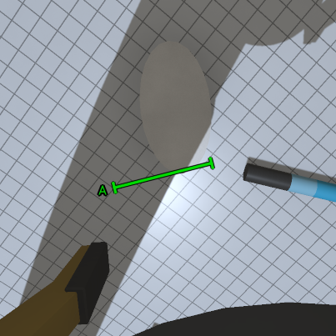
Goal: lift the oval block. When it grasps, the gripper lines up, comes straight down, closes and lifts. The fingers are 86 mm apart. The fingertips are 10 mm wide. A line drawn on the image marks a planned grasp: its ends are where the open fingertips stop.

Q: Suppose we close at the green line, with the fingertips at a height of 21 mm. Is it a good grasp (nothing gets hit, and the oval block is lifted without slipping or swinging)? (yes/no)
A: no
